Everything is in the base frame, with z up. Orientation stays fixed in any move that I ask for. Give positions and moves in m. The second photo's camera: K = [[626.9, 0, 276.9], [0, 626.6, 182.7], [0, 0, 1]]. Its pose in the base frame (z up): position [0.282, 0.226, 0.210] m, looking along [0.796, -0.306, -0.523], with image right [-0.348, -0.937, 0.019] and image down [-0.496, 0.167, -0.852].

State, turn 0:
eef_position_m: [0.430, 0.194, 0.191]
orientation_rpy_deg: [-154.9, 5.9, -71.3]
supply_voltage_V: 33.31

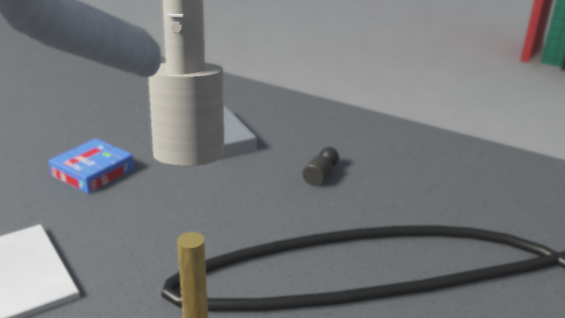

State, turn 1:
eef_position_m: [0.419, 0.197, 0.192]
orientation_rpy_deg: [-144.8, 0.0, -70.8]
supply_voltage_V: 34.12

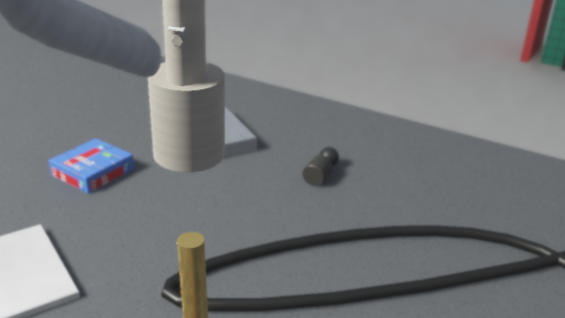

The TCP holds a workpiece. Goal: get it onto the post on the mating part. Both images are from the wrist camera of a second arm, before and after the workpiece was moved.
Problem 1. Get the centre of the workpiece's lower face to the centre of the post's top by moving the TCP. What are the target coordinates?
[0.421, 0.198, 0.164]

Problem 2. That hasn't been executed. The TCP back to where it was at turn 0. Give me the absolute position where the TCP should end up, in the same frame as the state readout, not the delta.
[0.430, 0.194, 0.191]
